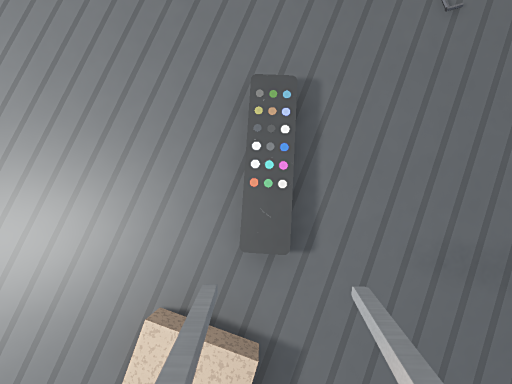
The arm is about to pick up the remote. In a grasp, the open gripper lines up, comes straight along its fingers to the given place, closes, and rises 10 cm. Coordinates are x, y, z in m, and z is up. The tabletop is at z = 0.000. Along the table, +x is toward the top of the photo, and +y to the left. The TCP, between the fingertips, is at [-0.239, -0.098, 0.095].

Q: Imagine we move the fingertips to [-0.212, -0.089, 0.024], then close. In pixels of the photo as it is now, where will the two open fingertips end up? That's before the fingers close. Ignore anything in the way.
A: [225, 227] and [305, 228]

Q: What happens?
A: The fingers miss it, and close on air.

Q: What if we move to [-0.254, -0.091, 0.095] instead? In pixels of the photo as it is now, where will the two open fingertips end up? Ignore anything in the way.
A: [203, 321] and [339, 323]

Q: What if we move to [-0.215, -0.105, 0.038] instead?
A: [242, 232] and [330, 233]
